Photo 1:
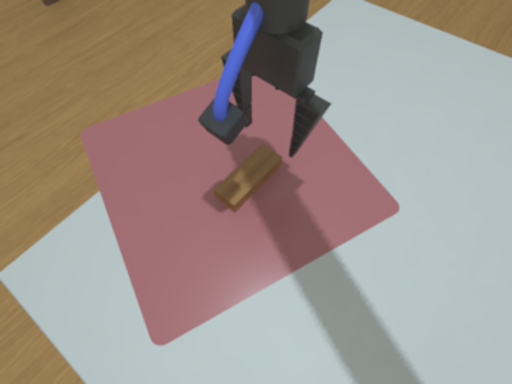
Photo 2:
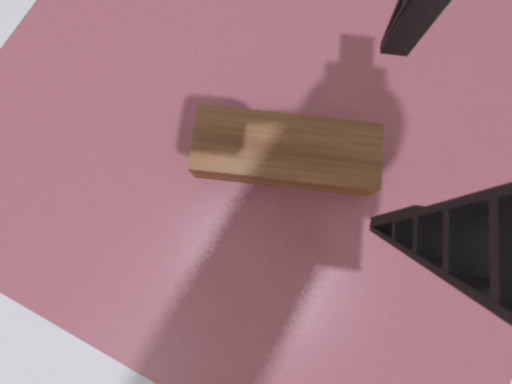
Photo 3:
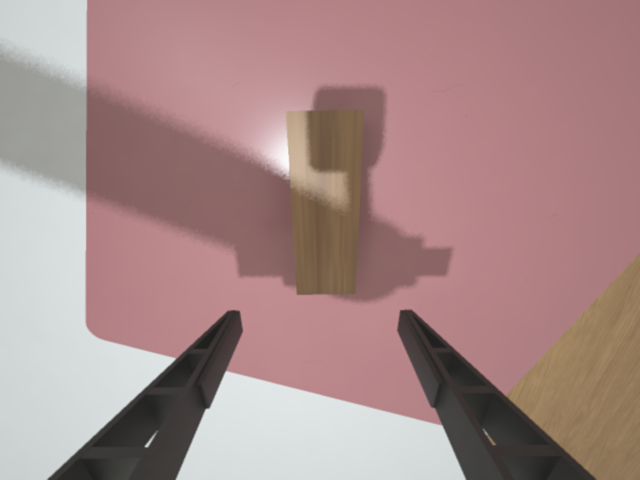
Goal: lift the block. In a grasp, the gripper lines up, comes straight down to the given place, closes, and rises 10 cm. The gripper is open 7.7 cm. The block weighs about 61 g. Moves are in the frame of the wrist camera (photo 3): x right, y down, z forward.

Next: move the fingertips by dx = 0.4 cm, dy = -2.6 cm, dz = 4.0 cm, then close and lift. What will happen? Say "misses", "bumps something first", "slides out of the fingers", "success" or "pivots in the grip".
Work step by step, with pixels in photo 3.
Open fingertips: (268, 260) and (383, 260)
Their height above the table: 1.9 cm
Way in: clear.
The fingers overlap it by 0.3 cm from their tips.
Width at the pads: 4.0 cm
Once gripped, the pads press on it head-on.
Weight: about 61 g
Center of mass: (325, 211), 3.2 cm horizontally from the middle of where it's gripped
The pads can hold that.
Answer: success
